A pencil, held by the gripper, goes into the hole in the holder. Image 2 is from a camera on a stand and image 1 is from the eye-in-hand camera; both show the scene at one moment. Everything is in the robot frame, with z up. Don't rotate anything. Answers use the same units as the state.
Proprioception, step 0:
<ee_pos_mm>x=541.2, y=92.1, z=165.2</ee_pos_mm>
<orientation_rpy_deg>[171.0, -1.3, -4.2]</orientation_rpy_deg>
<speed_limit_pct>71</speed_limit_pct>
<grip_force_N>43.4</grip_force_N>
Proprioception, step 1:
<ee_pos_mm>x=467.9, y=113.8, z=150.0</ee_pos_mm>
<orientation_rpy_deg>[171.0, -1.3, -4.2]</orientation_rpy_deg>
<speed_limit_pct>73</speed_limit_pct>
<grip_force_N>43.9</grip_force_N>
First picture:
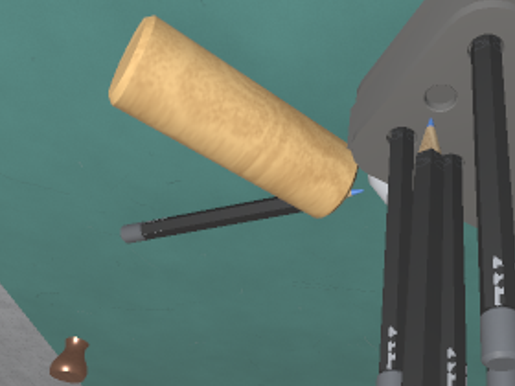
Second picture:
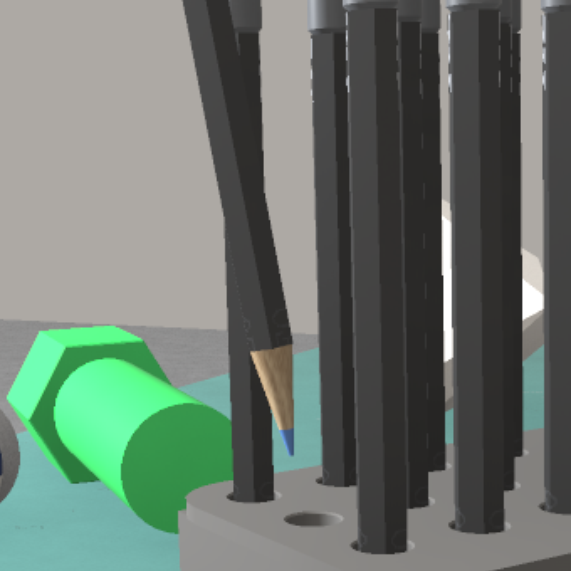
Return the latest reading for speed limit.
73%
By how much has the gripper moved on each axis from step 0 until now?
x=-73.3, y=21.7, z=-15.2
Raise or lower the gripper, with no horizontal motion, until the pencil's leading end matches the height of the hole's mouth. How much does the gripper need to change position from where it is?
x=0.0, y=0.0, z=-12.1
